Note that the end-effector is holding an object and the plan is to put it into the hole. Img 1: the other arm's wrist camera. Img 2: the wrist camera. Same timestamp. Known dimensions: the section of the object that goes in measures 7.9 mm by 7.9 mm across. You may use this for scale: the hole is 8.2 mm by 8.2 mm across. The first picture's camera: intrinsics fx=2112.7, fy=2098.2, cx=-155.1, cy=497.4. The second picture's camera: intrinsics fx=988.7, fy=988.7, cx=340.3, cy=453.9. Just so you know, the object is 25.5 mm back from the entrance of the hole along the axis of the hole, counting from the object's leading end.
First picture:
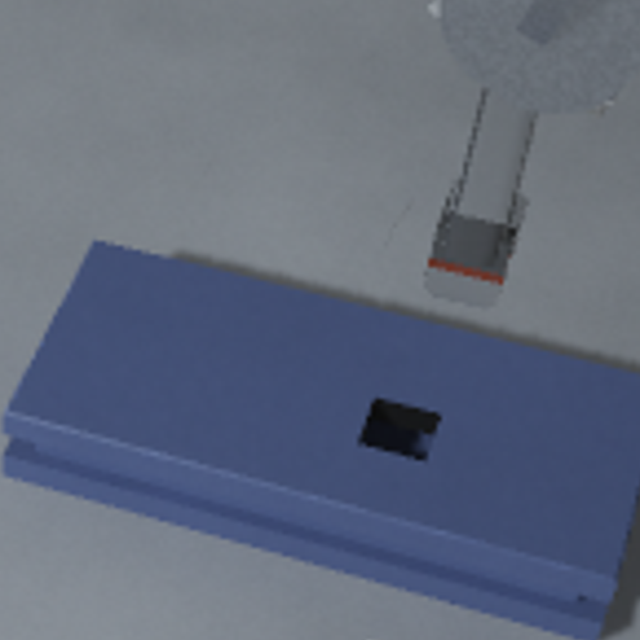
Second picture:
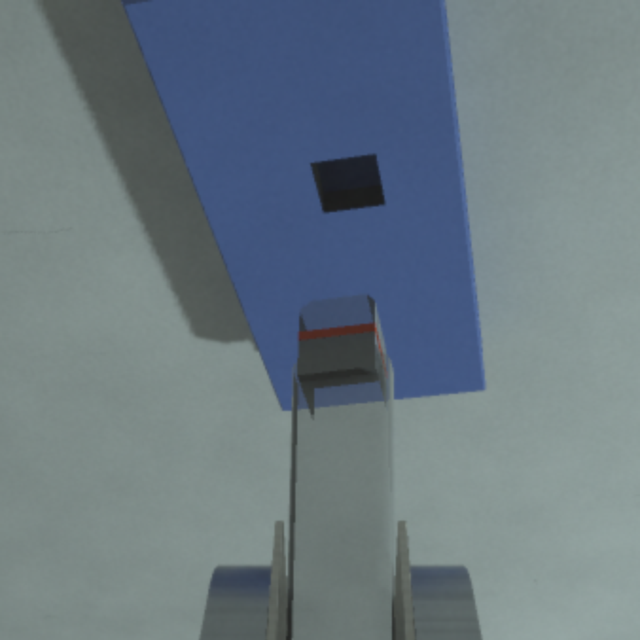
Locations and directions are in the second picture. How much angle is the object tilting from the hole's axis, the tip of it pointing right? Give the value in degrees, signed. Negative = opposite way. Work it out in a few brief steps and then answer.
Tip at (344, 316)
30 mm back along its center line: (341, 559)
If it were straight, that would be at (340, 561)
The difference has a component of 1.3 px right
At about 10.98 px/mm, that's 1.3 / 10.98 = 0.1 mm
Its back end leans asin(0.1 / 30) = 0° that way
So: 0
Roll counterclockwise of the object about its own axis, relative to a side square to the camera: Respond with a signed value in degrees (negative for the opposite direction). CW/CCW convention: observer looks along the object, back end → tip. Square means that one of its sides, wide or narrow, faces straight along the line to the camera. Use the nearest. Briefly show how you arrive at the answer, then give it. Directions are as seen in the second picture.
Across its tip, its midline runs from (317, 319) to (371, 312)
Square to the camera, that would run from (317, 315) to (371, 316)
So it's rolled about 11° counterclockwise
So: 11
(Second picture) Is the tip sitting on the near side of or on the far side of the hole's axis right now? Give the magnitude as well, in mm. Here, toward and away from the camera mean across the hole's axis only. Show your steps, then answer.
The second picture: tip at (344, 316), hole at (348, 184)
The first picture: tip at (464, 285), hole at (399, 428)
Let g be the gap along the axis, d the offset away from the second picture's camera, and s the offset to the right in the second picture
s ≈ -0.3 mm
In the second picture it looks 13.8 mm out along the axis: 0.65 g + 0.76 d = 13.8
In the first picture it looks 3.5 mm across the axis (right is positive): -0.96 d - 0.28 s = 3.5
Solving: g = 25.4 mm, d = -3.6 mm
So: 3.6 mm to the near side
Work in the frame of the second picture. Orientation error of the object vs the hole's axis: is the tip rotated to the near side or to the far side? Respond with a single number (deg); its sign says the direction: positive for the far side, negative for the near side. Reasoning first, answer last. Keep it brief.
If it were straight, the object would be seen about 48° from end-on
It's seen about 47° from end-on
Its back end leans 48 - 47 = 1° to the near side, so its tip points to the far side
So: 1
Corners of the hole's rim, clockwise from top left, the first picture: (374, 396), (442, 414), (425, 461), (357, 443)
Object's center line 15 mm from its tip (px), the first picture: (490, 183)
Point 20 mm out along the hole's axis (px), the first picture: (425, 310)
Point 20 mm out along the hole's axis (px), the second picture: (347, 301)
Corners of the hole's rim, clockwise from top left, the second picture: (309, 163), (375, 153), (385, 204), (323, 213)
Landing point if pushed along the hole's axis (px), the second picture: (346, 161)
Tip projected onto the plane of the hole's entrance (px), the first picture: (428, 438)
